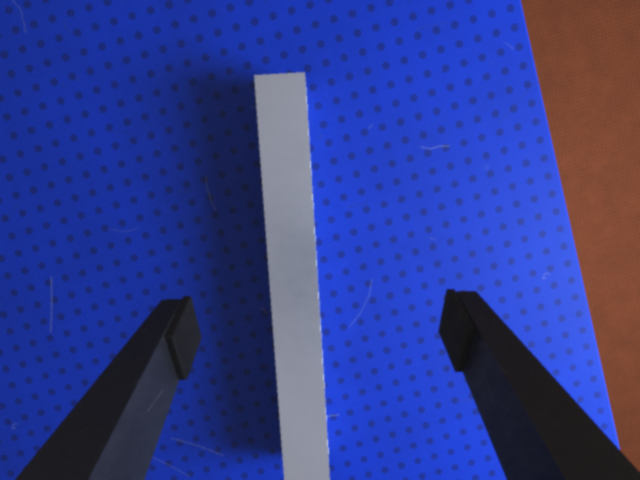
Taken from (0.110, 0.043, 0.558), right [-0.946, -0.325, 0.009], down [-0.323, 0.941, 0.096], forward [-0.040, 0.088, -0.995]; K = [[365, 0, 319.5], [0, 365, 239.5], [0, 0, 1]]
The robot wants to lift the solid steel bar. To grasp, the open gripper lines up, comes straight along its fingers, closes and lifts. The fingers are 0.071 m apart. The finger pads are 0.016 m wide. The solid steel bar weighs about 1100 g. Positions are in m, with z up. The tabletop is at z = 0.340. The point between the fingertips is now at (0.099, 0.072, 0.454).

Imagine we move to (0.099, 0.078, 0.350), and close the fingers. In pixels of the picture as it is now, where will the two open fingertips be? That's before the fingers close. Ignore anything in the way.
(252, 270) and (376, 267)

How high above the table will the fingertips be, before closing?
0.010 m

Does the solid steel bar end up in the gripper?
Yes.

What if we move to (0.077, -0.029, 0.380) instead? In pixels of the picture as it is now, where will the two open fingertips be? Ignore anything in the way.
(356, 83) and (507, 79)

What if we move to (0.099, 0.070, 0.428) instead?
(222, 287) and (419, 282)

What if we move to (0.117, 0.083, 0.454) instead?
(126, 330) and (370, 323)

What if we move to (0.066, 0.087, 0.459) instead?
(285, 406) and (534, 399)
